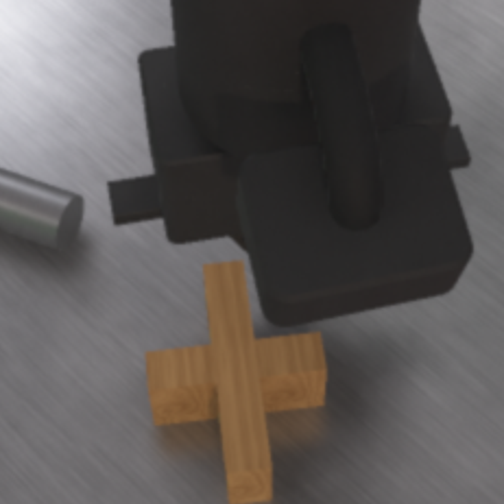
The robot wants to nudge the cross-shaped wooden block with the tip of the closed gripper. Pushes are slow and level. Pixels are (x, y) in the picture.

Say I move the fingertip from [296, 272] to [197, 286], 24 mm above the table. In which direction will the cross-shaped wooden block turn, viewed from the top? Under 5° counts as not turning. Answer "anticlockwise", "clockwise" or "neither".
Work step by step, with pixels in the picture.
In the picture, it goes mostly left.
The center of mass is at [236, 379]. Projected to the push's height, it's at [235, 366].
The push's line passes above the center of mass.
Pushing left, above the center of mass, turns it counterclockwise.
Answer: anticlockwise
